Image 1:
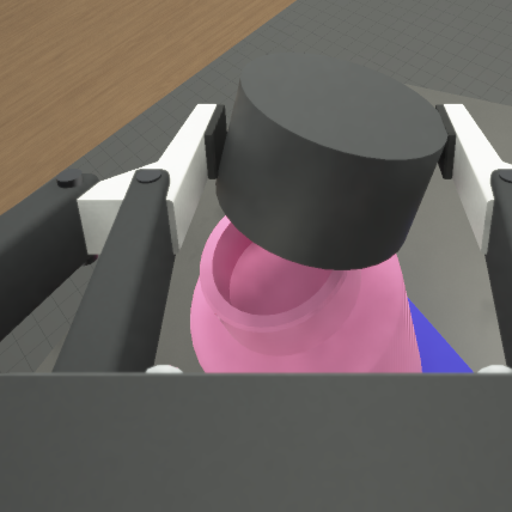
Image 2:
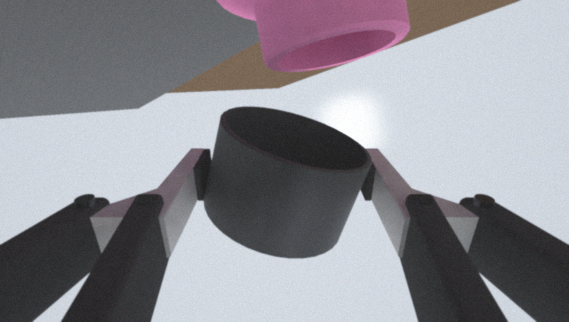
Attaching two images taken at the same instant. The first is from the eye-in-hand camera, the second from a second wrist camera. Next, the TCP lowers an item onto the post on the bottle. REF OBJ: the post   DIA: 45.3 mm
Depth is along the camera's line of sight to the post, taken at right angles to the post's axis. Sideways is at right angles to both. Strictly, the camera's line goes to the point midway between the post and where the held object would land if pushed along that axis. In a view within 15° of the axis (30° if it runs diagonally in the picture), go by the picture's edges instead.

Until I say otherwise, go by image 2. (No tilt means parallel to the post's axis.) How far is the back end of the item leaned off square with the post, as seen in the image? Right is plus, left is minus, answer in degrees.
-28.3°

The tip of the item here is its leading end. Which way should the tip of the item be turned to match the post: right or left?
Left

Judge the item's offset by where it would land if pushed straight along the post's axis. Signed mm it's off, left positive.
16.3 mm

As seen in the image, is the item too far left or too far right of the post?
Too far left

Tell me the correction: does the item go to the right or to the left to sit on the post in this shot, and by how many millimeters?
To the right, 16.3 millimeters

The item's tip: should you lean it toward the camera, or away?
away

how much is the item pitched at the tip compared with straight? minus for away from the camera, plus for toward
+17.6°

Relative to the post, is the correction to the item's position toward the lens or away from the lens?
Away from the lens

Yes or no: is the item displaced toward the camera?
Yes

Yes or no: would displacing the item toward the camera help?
No
